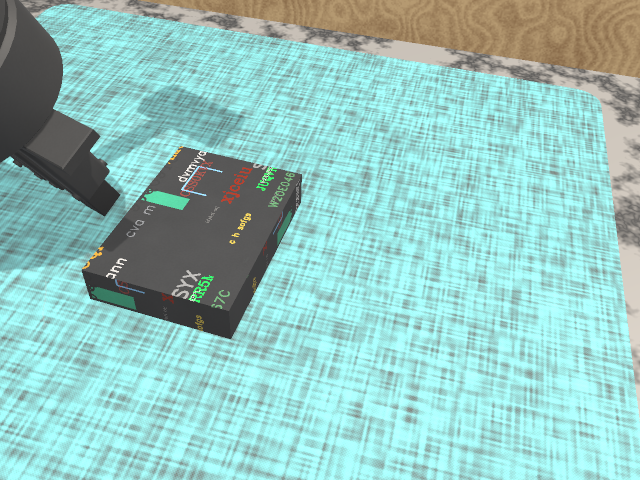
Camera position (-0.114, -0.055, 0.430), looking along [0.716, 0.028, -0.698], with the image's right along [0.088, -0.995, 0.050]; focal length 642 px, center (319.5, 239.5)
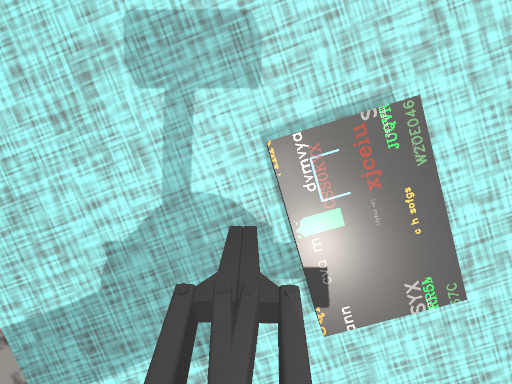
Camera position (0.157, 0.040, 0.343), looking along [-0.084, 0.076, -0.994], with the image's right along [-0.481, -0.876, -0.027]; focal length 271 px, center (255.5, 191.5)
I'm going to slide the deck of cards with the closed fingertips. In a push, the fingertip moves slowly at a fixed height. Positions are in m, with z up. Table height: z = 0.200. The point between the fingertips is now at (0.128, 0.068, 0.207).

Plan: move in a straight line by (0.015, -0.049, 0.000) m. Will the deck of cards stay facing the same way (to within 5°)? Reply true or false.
false
